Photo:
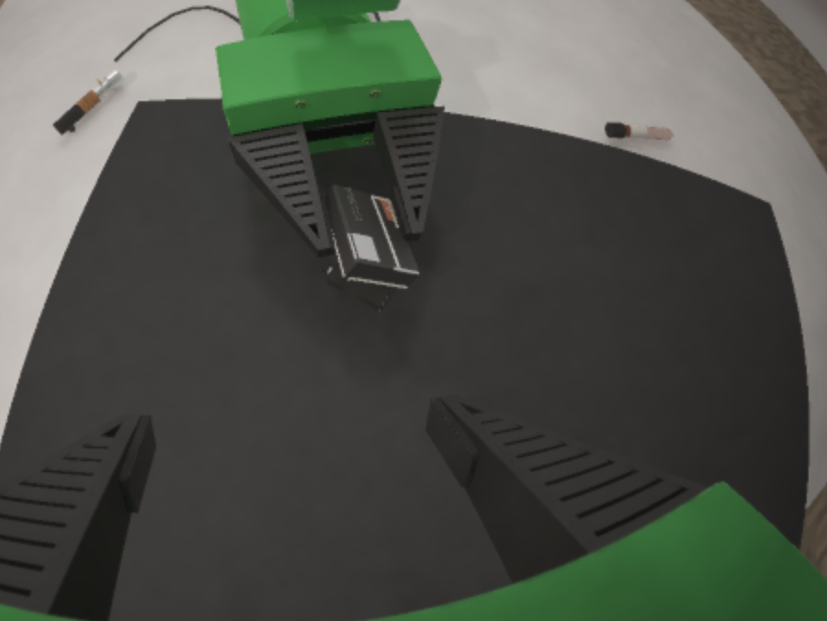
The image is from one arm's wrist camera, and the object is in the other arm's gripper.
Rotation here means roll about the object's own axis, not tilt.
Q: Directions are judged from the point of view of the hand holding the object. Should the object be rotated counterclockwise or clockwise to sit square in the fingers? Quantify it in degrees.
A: 30° clockwise
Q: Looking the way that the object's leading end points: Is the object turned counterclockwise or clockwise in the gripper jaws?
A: Counterclockwise
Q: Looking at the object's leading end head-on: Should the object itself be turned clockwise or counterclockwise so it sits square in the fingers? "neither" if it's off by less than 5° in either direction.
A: Counterclockwise
